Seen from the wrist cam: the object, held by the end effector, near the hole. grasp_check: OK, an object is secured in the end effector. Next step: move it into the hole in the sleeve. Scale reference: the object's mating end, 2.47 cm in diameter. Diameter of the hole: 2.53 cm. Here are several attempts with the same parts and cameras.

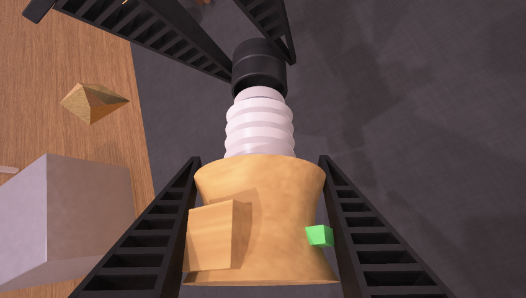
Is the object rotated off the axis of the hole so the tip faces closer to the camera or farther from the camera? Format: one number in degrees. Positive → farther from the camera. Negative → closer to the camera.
0

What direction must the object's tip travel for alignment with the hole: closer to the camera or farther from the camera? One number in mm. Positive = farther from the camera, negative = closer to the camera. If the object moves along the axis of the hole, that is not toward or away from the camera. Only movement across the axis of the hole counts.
0

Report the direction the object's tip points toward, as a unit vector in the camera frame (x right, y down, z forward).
[-0.01, -0.89, 0.46]

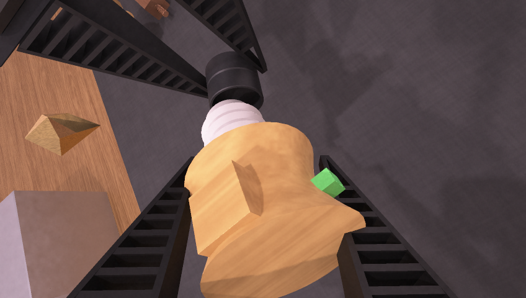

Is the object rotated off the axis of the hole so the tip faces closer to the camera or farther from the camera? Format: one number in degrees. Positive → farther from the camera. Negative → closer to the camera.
19

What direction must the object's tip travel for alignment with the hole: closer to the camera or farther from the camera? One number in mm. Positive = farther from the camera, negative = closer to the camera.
-4

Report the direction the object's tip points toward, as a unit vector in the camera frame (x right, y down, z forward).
[-0.32, -0.64, 0.70]

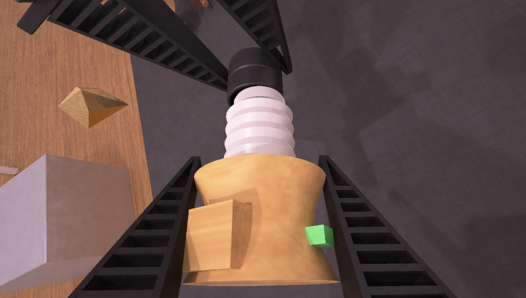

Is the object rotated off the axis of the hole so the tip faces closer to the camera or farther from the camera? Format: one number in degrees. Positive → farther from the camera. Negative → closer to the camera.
0

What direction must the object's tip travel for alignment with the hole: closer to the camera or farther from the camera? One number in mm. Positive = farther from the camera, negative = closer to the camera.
2

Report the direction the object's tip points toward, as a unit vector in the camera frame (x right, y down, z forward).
[-0.01, -0.89, 0.46]

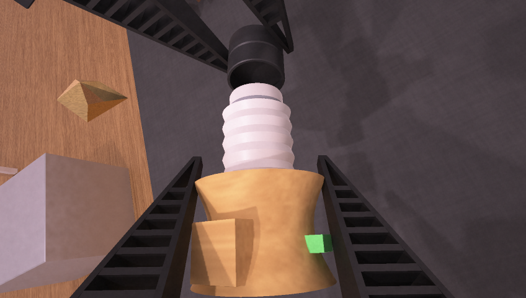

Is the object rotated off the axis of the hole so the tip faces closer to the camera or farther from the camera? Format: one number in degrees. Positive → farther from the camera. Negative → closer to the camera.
-10

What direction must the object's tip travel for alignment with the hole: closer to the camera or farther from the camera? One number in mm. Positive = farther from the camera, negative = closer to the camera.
0

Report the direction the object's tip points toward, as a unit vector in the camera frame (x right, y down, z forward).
[-0.04, -0.95, 0.31]

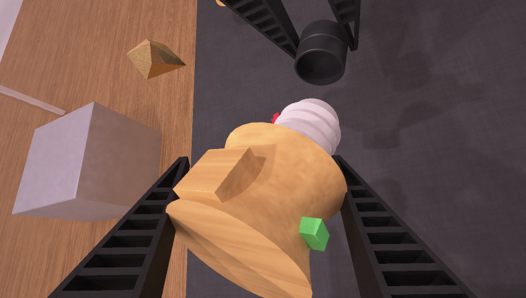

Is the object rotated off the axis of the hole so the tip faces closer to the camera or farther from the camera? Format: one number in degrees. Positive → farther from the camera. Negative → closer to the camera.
17

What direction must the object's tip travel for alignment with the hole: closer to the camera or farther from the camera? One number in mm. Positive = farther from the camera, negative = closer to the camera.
0

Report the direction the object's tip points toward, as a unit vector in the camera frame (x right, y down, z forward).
[0.46, -0.64, 0.62]

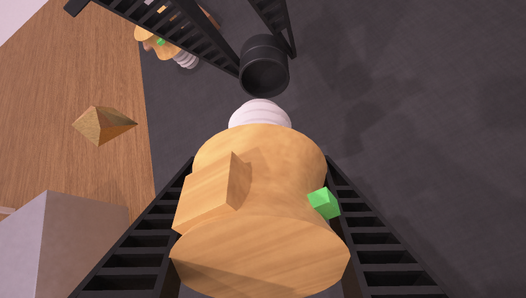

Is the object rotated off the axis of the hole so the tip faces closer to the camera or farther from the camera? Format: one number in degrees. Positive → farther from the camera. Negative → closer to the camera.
12

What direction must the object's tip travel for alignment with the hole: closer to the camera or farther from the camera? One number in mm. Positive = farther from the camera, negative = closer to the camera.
-6

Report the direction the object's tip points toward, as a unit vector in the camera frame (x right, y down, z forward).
[-0.01, -0.66, 0.75]

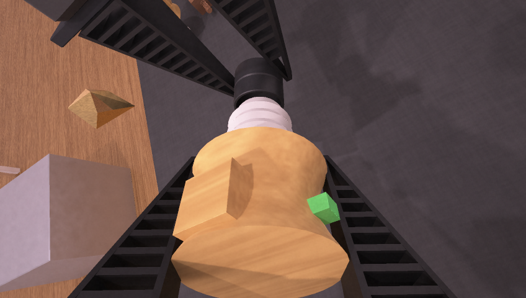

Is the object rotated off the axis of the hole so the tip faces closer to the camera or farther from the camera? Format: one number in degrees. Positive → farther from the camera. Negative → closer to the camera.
19

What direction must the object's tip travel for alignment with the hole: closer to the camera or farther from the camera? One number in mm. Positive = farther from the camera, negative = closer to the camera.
6

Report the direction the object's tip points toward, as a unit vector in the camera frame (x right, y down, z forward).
[-0.01, -0.69, 0.72]

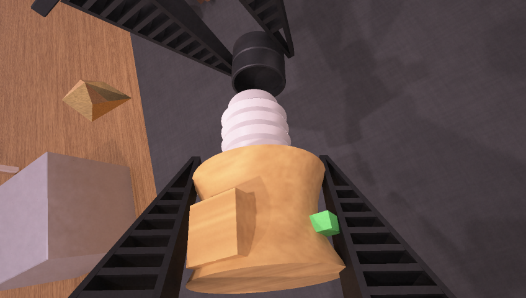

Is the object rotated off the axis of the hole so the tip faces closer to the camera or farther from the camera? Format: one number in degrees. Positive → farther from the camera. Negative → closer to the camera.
6

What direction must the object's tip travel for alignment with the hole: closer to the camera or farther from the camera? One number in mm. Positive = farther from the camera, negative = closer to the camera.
-1

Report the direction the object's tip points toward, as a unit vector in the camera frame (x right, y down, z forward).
[-0.09, -0.83, 0.55]
